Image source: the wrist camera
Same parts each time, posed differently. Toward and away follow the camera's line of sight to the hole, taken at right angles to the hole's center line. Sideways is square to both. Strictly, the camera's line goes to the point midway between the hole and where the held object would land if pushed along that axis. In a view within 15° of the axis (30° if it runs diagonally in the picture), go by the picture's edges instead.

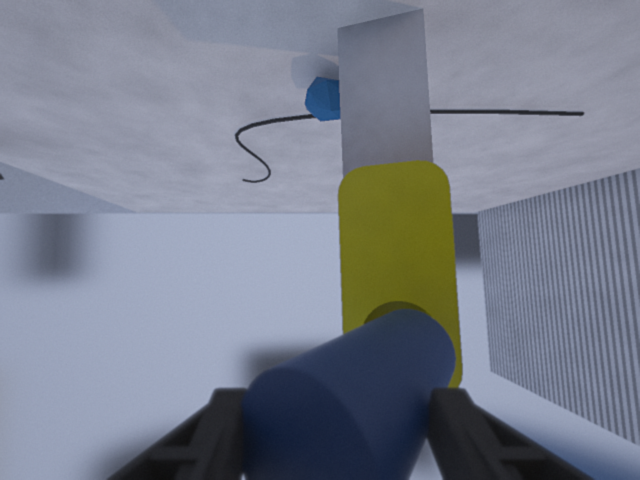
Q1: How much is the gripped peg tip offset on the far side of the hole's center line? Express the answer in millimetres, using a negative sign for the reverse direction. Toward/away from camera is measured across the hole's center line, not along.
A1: +1.1
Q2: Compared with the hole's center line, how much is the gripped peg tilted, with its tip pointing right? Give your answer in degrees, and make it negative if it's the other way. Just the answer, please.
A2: +21
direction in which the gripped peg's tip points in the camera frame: [0.57, 0.06, 0.82]

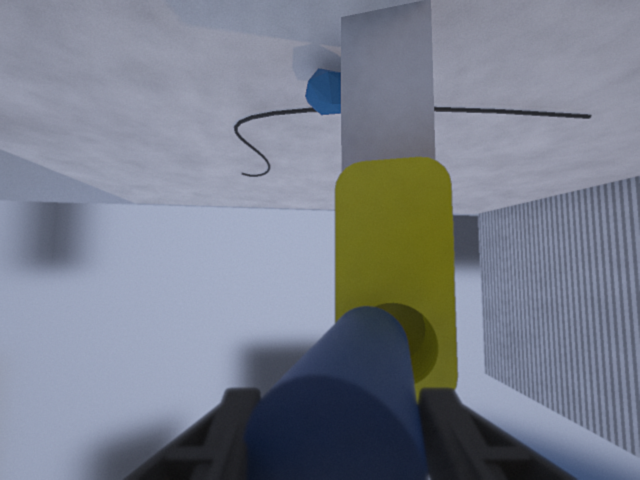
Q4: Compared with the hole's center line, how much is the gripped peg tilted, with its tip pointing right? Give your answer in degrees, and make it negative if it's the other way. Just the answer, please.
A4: +4
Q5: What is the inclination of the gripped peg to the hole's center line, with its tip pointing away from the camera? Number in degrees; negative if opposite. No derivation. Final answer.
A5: 0
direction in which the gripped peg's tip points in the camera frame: [0.29, 0.07, 0.96]

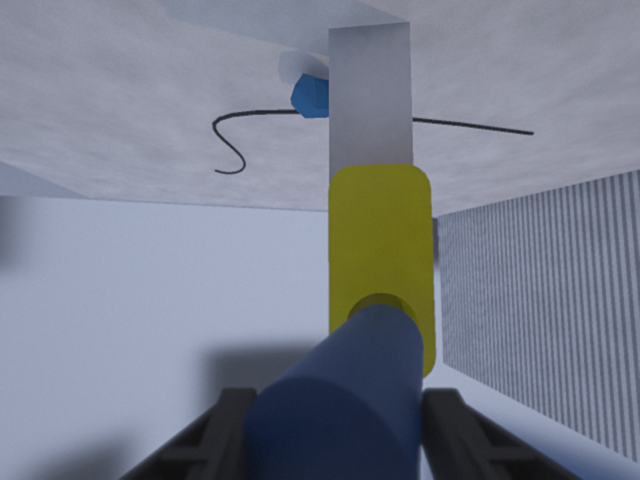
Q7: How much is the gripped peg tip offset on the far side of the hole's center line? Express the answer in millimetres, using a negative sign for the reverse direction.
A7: +0.4
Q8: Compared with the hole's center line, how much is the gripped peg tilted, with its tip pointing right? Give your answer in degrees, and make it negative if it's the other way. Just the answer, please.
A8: +16
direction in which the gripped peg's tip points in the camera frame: [0.39, 0.04, 0.92]
